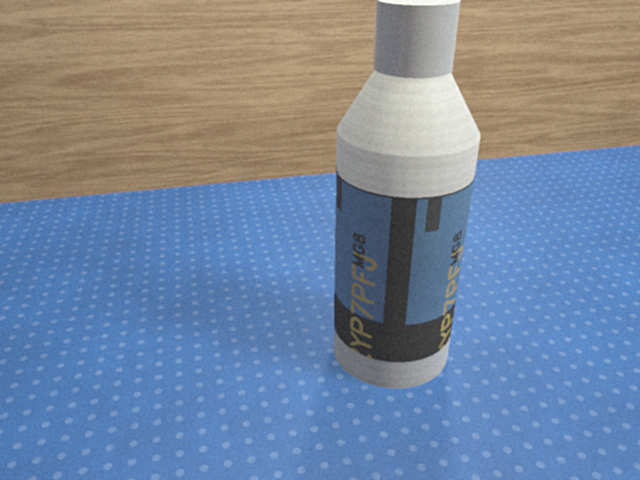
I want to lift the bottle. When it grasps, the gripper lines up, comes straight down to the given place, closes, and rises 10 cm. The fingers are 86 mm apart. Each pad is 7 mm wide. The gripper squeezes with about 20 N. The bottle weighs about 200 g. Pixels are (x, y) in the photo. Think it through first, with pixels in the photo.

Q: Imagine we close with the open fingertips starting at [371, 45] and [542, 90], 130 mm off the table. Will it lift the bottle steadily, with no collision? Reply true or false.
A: Way in: clear.
The fingers overlap it by 24 mm from their tips.
They meet a corner or a slope.
That's too steep for friction to hold.
Answer: false
